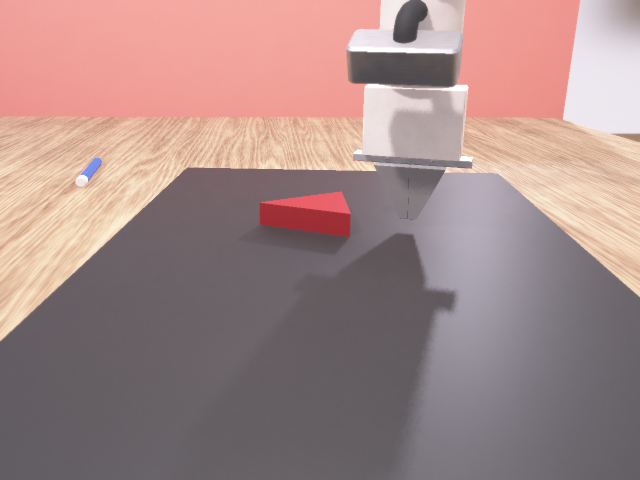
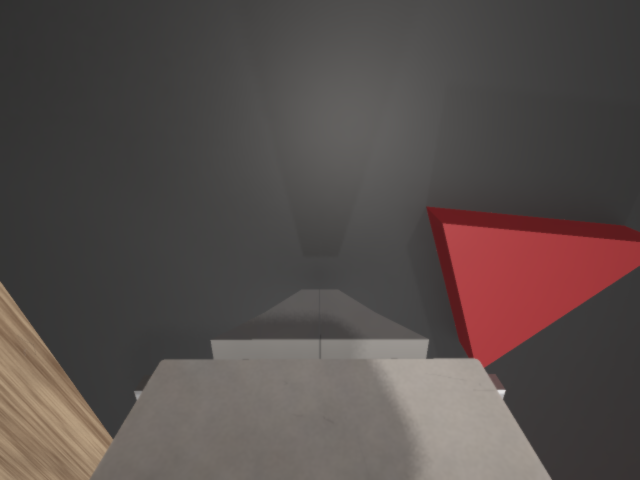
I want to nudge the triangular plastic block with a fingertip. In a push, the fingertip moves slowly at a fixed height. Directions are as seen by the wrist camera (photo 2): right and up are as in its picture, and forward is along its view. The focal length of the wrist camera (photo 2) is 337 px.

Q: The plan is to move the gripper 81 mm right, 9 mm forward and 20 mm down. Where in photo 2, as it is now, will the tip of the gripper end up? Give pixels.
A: (519, 348)

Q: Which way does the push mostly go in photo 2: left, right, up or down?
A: right

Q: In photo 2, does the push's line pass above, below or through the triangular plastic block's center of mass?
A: Below it

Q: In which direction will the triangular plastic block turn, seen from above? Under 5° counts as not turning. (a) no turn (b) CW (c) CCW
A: c
